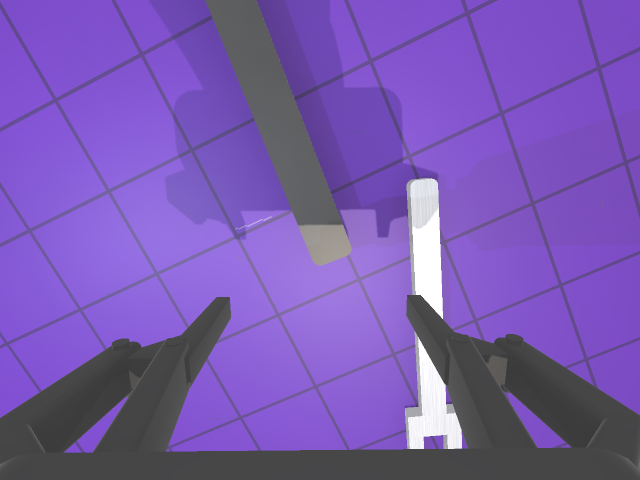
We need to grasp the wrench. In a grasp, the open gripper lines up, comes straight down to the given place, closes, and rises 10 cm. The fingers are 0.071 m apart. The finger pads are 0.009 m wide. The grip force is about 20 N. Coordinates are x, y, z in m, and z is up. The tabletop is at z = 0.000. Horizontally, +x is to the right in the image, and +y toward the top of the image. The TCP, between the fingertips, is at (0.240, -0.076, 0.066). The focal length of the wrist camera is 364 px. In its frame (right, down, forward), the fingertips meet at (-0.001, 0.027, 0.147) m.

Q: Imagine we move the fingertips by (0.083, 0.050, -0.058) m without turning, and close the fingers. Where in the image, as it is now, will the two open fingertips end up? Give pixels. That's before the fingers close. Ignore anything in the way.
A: (408, 176) and (542, 174)

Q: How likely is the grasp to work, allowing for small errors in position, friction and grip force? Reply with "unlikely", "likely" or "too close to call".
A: unlikely
